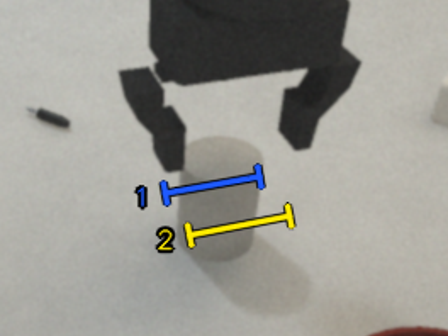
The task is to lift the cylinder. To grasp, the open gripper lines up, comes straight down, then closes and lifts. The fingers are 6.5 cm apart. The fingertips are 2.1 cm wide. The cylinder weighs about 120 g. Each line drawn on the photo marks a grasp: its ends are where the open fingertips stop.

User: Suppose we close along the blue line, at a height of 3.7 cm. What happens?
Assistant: It's held firmly, and lifts cleanly.
